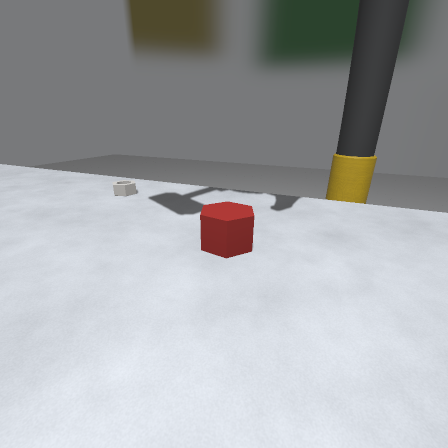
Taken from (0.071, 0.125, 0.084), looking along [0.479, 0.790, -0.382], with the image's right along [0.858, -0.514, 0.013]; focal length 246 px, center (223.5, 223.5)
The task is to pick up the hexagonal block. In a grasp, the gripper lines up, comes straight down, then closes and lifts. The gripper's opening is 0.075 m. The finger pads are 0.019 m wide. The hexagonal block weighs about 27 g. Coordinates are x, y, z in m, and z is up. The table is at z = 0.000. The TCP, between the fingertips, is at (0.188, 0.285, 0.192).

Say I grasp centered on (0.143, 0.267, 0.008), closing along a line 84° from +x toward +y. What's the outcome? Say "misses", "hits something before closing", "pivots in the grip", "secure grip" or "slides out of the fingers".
secure grip
